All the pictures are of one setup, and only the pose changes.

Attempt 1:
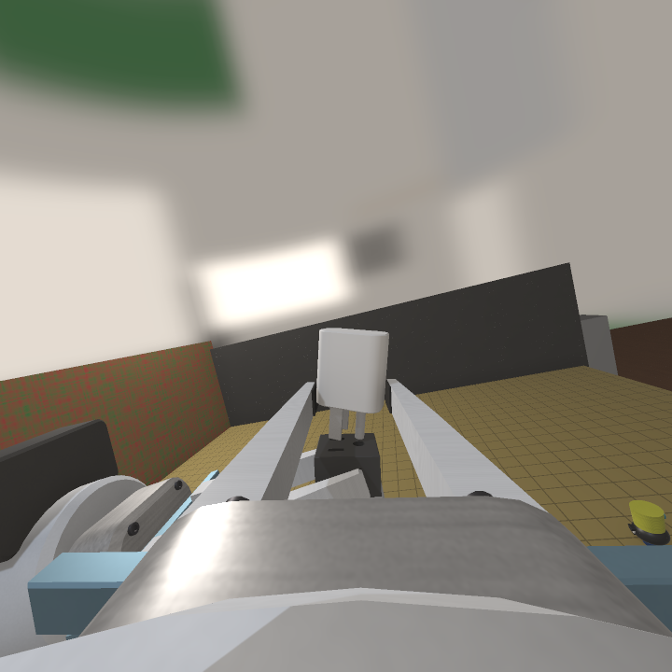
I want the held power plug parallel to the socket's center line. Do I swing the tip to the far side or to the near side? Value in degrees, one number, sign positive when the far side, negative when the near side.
-4.4
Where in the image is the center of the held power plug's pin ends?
(348, 435)
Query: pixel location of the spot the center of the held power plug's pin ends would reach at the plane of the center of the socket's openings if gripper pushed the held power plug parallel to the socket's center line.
(348, 439)
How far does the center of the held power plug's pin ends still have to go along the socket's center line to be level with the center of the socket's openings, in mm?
2.2 mm

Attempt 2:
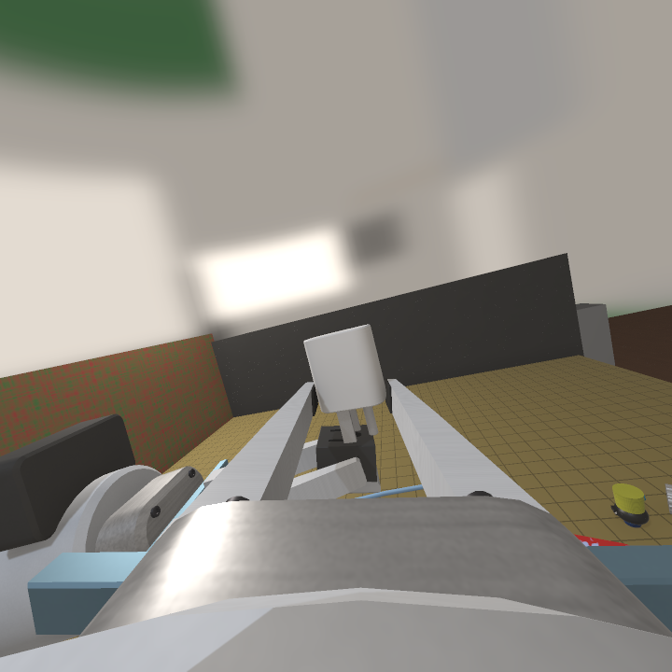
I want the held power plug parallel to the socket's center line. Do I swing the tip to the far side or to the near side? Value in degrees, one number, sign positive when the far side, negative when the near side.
0.3
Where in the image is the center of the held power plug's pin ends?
(362, 435)
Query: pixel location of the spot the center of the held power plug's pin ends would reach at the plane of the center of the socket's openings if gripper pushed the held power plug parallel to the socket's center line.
(363, 441)
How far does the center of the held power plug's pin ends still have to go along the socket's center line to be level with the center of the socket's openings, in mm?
3.4 mm

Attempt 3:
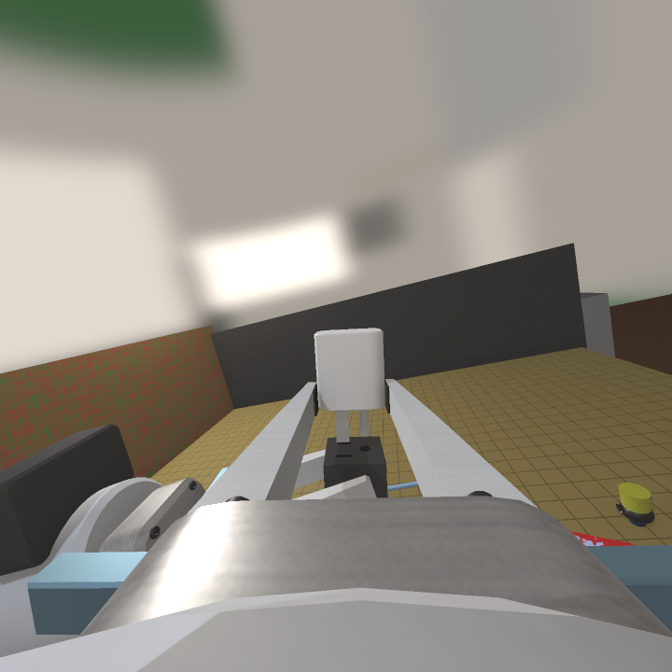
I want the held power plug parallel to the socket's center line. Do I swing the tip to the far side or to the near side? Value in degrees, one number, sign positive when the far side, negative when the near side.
0.0
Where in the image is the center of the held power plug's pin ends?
(353, 435)
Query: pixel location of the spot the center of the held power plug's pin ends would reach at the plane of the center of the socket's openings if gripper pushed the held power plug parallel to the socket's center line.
(353, 448)
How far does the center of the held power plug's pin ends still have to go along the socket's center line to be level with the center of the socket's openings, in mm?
7.1 mm

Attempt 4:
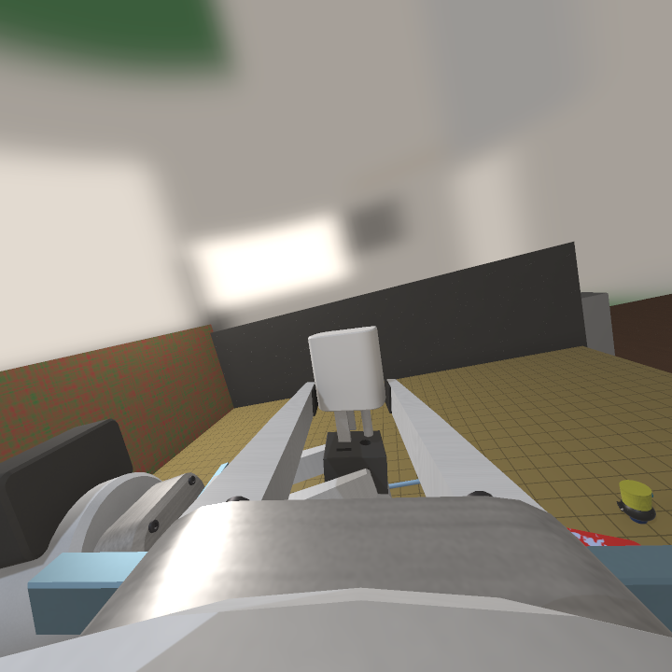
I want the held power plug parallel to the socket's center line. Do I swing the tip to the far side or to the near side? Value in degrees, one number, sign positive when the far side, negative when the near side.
0.0
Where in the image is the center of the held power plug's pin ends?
(357, 435)
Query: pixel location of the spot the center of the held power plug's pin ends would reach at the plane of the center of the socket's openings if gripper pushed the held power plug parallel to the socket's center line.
(357, 442)
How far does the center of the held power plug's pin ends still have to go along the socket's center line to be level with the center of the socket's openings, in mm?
3.7 mm

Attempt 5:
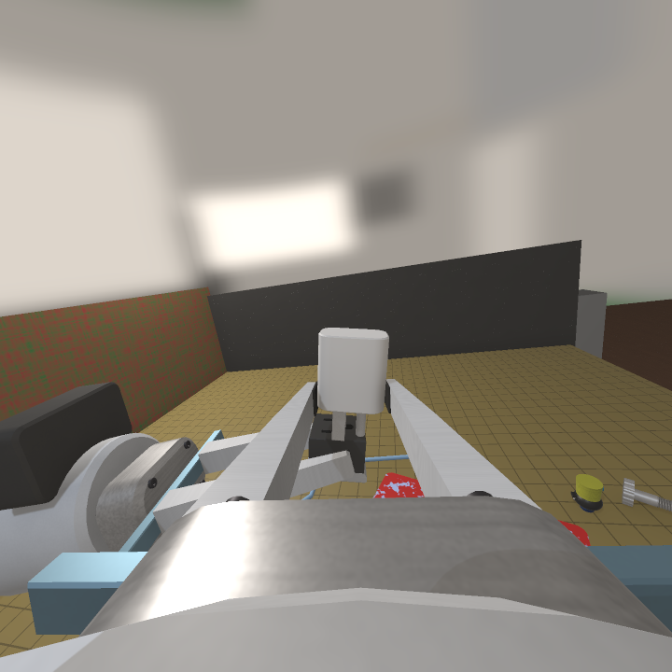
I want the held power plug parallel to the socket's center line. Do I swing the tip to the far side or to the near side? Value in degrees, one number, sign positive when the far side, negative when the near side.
-0.3
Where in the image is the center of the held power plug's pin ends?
(348, 433)
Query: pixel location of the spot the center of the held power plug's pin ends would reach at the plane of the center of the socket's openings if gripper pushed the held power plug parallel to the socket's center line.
(348, 437)
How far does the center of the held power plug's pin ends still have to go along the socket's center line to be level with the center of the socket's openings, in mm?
1.9 mm

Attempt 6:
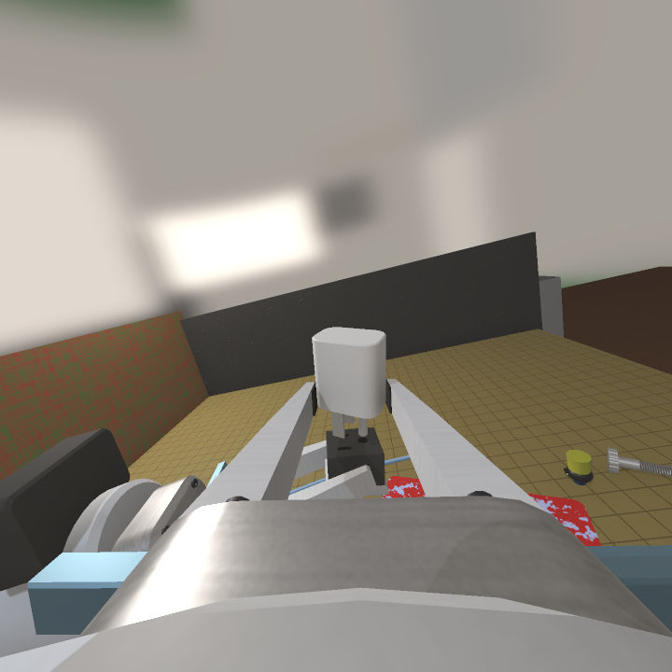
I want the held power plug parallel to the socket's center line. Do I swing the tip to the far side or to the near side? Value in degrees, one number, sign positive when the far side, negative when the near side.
-8.1
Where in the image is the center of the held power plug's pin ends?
(352, 431)
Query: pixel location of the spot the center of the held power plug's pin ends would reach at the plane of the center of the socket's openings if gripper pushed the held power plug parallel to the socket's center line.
(353, 447)
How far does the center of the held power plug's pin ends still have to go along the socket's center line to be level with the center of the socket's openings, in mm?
9.1 mm

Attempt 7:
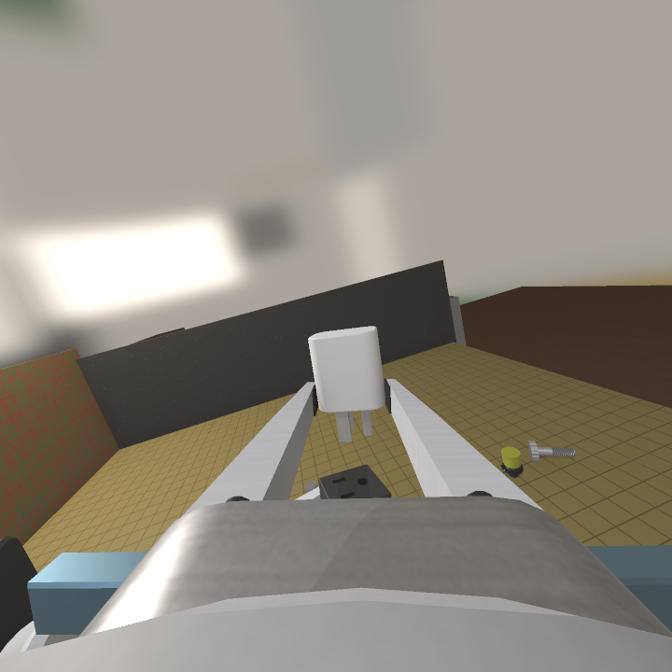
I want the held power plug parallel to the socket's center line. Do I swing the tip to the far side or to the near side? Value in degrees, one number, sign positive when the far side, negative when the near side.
-1.3
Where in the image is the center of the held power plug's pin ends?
(357, 434)
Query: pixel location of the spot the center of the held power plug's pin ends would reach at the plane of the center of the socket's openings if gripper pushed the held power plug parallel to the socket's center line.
(361, 481)
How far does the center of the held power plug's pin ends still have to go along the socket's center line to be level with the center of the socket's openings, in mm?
25.9 mm

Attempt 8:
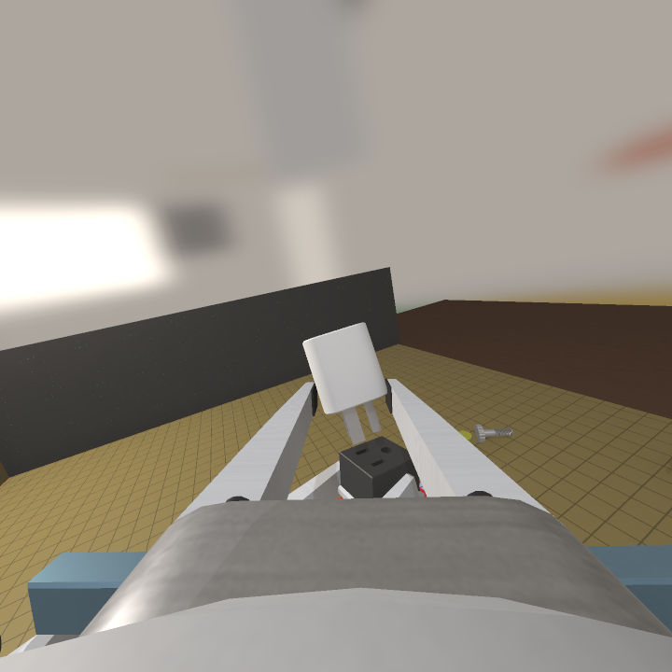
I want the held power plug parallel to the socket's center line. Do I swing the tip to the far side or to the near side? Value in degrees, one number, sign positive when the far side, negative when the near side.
7.4
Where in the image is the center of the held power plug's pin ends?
(366, 435)
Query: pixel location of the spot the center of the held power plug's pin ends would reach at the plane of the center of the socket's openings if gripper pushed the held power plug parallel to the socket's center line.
(367, 455)
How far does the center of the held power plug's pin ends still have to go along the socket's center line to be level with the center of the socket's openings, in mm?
10.4 mm
